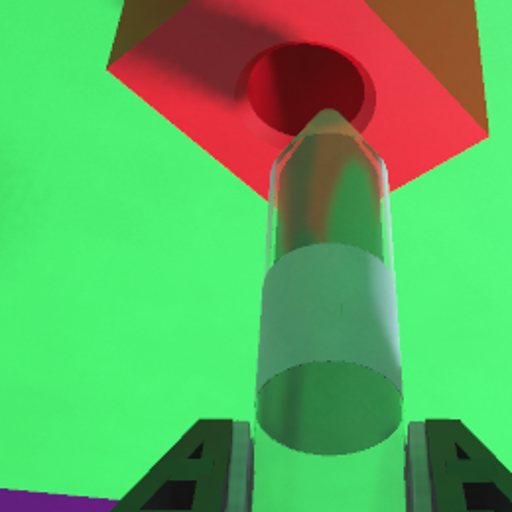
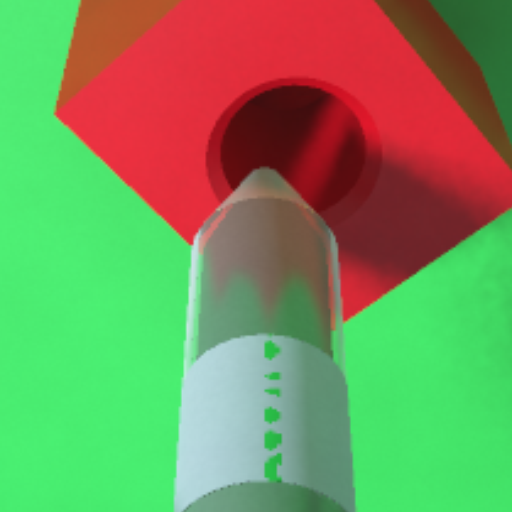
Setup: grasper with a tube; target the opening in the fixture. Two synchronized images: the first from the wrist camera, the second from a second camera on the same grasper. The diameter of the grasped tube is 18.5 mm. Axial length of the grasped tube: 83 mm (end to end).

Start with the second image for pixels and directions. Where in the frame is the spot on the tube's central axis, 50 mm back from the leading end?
(264, 451)

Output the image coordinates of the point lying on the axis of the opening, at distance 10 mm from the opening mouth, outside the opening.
(297, 196)

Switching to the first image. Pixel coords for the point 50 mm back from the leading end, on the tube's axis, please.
(328, 336)

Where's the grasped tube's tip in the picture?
(328, 120)

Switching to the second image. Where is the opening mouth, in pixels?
(293, 160)

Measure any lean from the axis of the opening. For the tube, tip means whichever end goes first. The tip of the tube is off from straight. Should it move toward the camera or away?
away

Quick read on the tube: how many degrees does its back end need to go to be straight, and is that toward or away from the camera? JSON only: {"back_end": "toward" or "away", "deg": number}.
{"back_end": "toward", "deg": 6}

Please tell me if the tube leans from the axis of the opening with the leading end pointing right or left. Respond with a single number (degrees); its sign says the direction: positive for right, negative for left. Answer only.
+2

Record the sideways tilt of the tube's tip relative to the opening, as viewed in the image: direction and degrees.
Right, 2°

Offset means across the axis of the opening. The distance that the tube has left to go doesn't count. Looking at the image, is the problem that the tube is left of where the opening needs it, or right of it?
It's left of it.

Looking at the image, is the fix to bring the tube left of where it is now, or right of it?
The fix is to bring it right.

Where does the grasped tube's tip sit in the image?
(264, 182)

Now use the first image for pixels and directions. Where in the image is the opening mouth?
(305, 100)

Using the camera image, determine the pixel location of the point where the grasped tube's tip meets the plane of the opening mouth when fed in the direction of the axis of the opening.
(329, 99)

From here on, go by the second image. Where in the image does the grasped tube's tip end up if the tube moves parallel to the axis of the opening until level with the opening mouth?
(263, 162)
